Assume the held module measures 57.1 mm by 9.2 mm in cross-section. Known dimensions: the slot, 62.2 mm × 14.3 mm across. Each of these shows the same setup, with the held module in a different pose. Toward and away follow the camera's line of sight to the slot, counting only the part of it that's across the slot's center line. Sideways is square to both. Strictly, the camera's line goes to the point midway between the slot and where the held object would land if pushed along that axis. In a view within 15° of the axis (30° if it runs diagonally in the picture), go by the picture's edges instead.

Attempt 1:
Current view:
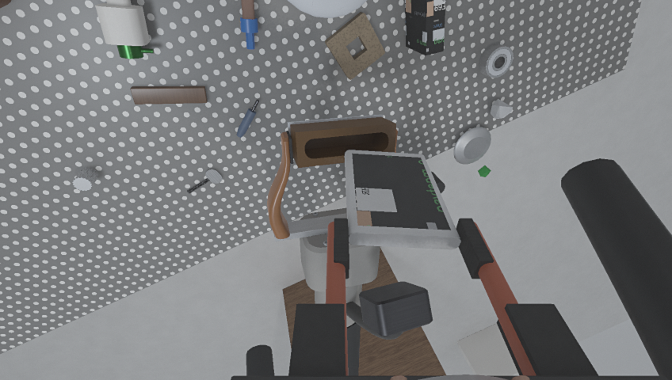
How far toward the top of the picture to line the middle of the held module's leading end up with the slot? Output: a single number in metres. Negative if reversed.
+0.0080
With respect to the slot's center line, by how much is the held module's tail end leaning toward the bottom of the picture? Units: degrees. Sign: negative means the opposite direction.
+13.7
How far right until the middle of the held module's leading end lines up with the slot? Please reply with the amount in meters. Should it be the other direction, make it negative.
-0.0244
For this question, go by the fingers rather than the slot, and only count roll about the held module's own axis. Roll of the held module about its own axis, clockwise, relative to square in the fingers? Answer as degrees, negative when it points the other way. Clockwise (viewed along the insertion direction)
+3.9
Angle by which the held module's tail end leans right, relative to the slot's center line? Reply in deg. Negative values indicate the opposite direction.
-14.6

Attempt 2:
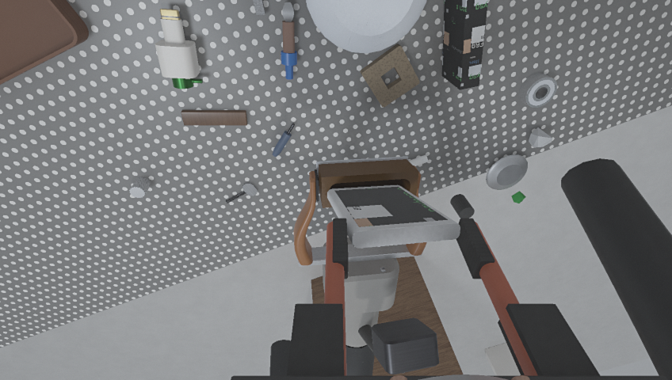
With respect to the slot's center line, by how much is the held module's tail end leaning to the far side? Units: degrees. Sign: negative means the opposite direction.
-7.8
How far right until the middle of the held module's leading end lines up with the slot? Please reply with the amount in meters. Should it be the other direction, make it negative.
+0.0046
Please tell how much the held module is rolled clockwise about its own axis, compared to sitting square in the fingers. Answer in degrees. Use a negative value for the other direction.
-0.9
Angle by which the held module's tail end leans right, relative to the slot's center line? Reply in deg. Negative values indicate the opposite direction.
+6.9

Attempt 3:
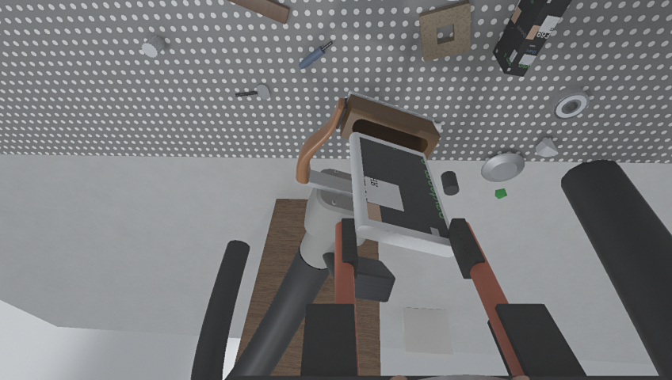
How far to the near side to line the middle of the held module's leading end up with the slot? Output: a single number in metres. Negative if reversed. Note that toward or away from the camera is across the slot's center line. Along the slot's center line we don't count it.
-0.0072
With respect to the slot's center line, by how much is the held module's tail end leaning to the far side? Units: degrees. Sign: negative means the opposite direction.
+5.0
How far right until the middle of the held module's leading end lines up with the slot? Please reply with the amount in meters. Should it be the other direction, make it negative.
+0.0039
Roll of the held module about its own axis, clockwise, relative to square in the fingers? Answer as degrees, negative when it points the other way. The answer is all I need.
+20.3
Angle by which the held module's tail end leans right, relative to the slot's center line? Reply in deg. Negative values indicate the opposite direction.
-1.3

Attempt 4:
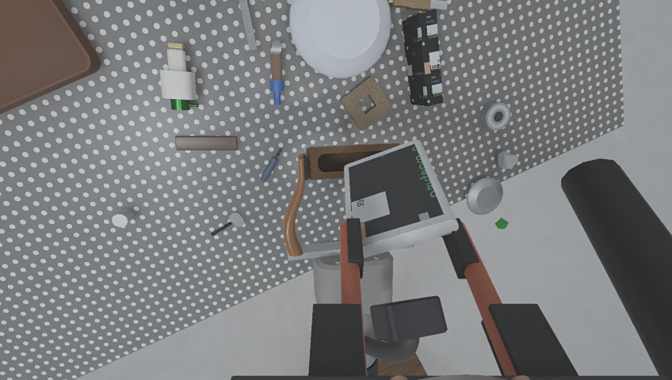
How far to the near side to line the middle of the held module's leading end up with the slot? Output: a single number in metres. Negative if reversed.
+0.0111
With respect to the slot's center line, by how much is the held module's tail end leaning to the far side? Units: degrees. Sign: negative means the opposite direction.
-9.5
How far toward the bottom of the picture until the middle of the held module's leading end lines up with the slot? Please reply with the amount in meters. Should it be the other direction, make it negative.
+0.0037
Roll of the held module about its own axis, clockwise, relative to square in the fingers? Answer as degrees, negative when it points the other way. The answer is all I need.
-23.3
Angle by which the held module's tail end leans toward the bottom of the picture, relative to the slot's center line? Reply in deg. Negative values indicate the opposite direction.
+30.9

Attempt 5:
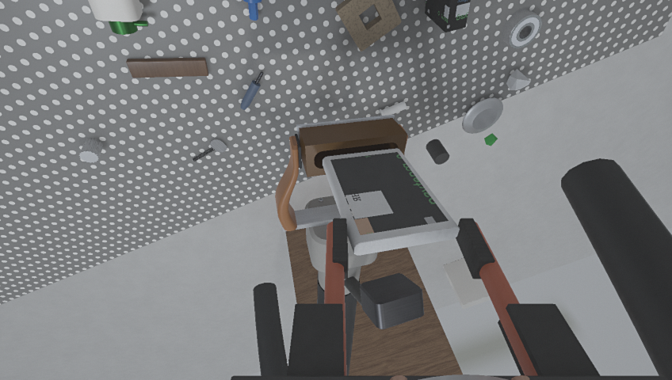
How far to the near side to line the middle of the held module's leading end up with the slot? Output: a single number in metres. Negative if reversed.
+0.0020
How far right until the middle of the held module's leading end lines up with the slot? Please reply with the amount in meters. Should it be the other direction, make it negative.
-0.0021
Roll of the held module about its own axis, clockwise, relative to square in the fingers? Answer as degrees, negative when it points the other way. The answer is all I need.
+0.1
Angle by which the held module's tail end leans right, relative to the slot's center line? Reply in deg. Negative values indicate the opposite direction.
-1.2

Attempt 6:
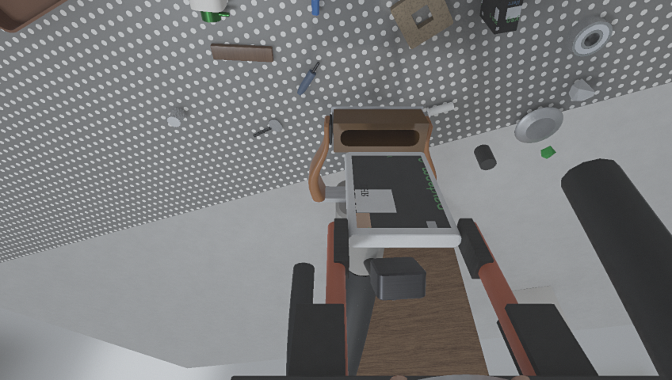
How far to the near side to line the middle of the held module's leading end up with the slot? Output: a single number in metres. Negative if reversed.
0.0000
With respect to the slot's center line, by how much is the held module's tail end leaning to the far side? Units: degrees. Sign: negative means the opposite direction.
0.0
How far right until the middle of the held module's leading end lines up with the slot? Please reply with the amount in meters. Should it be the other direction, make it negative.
0.0000
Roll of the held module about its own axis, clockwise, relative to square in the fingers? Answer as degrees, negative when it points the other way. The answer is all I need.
0.0
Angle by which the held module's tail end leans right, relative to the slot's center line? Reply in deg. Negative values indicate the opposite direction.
0.0

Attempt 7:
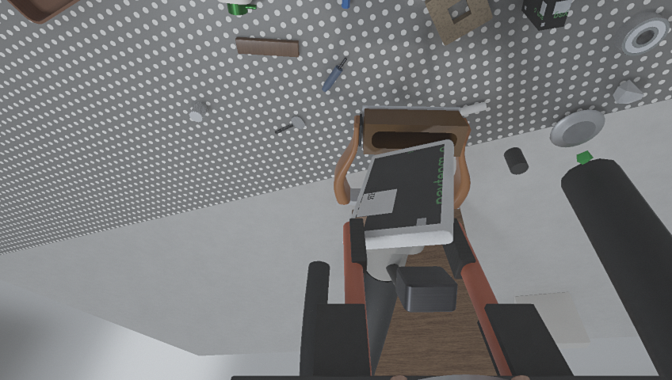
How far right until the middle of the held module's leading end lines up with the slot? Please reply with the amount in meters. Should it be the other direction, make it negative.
+0.0045
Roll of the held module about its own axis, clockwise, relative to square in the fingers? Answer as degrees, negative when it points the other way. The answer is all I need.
-24.6
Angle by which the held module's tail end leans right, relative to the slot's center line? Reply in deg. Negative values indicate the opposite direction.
-13.3
